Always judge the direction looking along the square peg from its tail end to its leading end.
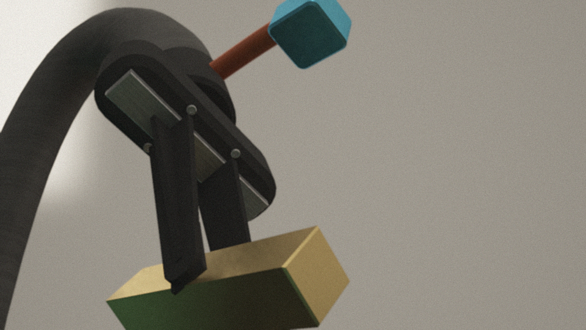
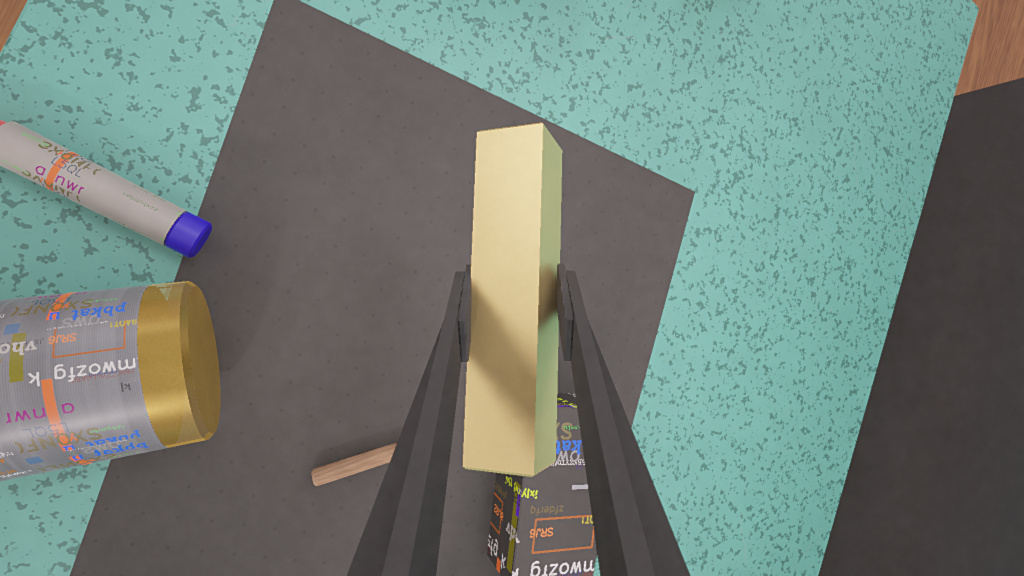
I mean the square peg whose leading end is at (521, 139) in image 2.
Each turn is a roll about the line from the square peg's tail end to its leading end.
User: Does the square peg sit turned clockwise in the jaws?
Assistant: no
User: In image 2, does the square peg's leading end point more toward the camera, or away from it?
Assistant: away
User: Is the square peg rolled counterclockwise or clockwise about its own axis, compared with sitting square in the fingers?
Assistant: counterclockwise
